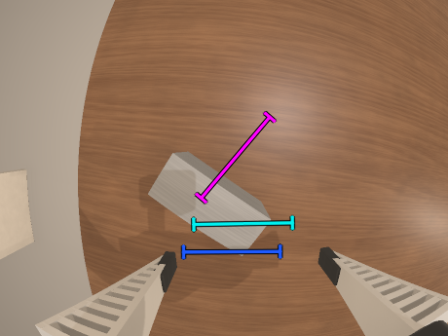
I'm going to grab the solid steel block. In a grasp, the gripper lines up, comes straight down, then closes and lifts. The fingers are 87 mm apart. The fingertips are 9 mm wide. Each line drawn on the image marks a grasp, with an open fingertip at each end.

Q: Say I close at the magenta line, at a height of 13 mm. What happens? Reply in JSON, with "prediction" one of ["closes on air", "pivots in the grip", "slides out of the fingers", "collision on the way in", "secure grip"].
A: {"prediction": "collision on the way in"}
